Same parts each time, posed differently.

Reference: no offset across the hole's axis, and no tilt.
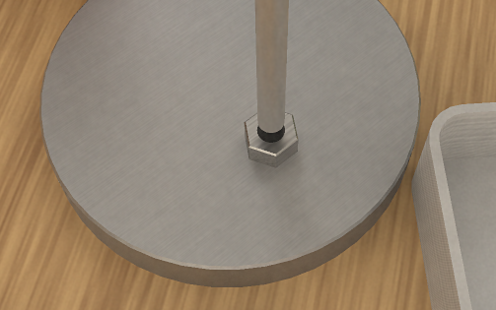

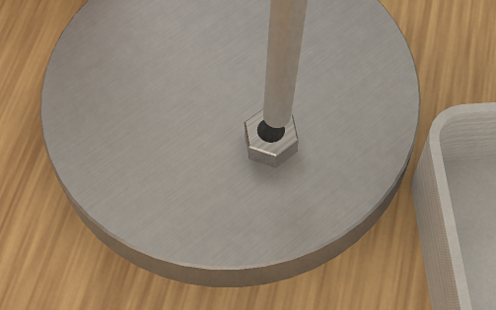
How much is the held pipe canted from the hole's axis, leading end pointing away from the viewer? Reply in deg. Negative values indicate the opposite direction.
6
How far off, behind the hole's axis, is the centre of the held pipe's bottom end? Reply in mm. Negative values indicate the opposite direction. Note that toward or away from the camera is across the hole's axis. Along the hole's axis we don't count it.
-2.8
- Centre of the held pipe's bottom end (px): (277, 115)
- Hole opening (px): (271, 130)
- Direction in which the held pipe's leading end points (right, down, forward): [-0.08, 0.43, 0.90]
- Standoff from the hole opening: 13.1 mm

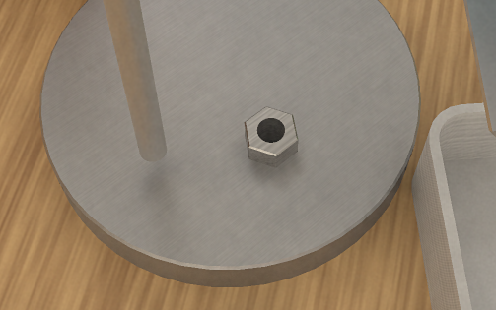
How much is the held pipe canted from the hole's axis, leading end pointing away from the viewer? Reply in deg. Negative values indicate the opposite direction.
-3
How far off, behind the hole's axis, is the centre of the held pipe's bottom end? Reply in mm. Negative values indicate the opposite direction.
-1.8
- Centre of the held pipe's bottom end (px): (153, 150)
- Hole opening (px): (271, 130)
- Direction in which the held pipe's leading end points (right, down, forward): [-0.05, 0.56, 0.83]
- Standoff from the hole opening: 0.9 mm

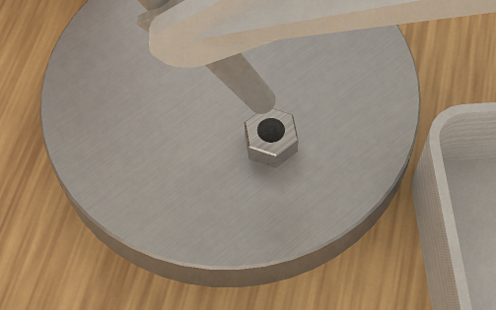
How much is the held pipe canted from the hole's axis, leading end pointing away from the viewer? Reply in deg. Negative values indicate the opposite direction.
18
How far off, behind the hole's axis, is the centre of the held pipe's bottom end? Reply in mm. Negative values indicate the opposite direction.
-0.1
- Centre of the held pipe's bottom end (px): (261, 100)
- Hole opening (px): (271, 130)
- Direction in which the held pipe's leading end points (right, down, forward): [0.13, 0.22, 0.97]
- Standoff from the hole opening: 15.3 mm

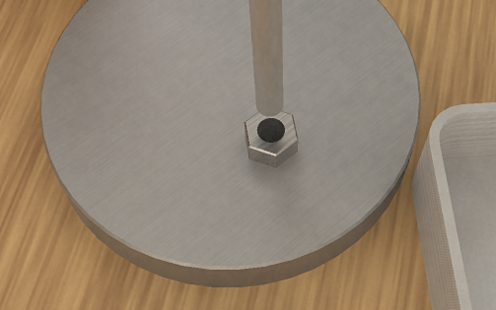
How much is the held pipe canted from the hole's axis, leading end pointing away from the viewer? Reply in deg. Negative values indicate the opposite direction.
0
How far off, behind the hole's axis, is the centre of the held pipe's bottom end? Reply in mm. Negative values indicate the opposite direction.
2.2
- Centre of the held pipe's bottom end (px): (269, 104)
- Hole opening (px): (271, 130)
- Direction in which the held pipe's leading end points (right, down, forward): [-0.03, 0.52, 0.85]
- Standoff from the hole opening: 9.1 mm

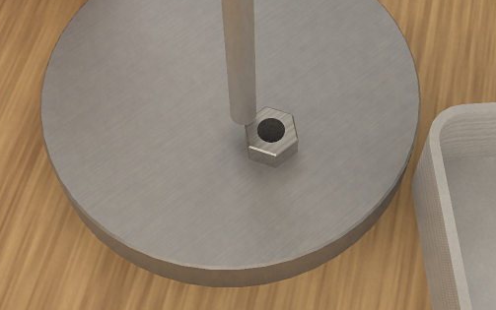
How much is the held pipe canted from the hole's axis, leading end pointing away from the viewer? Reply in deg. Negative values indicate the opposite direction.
0
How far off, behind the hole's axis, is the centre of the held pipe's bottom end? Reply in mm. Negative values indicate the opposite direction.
4.9
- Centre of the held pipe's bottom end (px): (243, 113)
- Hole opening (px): (271, 130)
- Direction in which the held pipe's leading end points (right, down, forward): [-0.05, 0.51, 0.86]
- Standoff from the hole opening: 0.2 mm

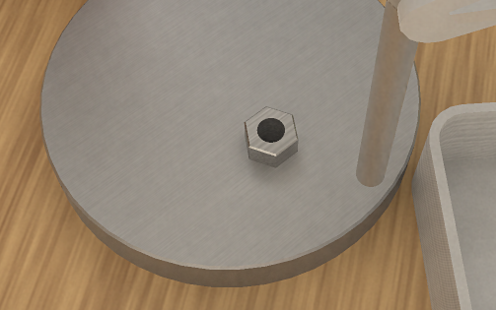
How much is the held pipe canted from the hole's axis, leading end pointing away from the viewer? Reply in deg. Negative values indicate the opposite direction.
2
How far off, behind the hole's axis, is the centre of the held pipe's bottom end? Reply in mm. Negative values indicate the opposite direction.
-14.7
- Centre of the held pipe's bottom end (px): (370, 173)
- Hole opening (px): (271, 130)
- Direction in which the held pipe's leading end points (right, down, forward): [-0.03, 0.49, 0.87]
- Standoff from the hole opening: 12.2 mm
